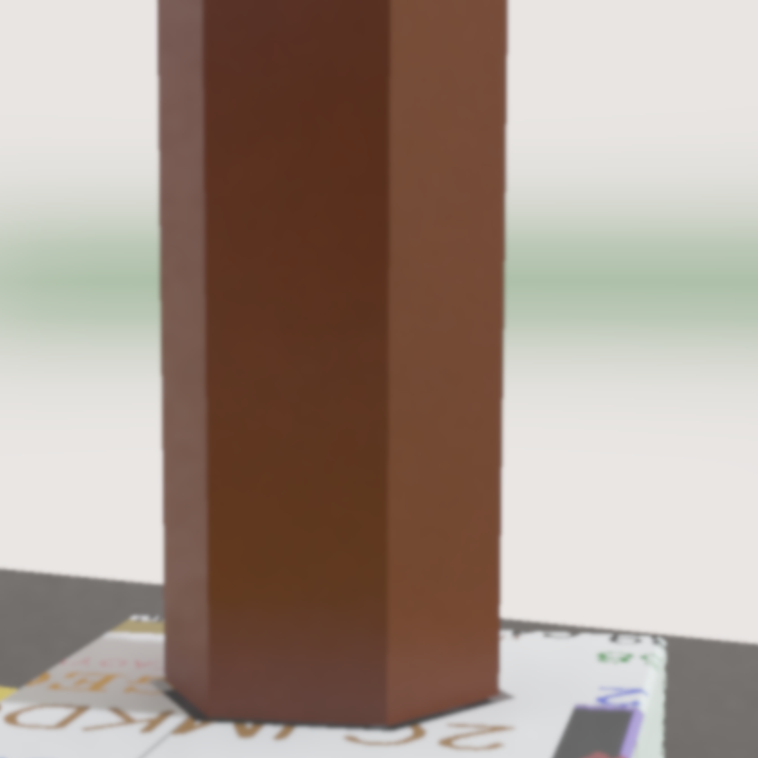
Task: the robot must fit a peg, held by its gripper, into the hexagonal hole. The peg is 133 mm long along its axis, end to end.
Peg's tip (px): (329, 687)
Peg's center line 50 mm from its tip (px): (329, 139)
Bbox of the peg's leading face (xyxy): [169, 654, 491, 724]
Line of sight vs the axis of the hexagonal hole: 77°
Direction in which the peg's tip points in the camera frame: [0.00, 0.99, 0.16]
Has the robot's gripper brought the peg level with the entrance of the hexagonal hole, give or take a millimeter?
Yes
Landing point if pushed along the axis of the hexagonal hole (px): (329, 688)
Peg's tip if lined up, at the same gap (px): (329, 687)
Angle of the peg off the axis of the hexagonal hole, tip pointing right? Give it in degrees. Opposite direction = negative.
0
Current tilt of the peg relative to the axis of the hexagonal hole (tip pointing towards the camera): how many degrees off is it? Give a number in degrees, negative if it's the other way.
0
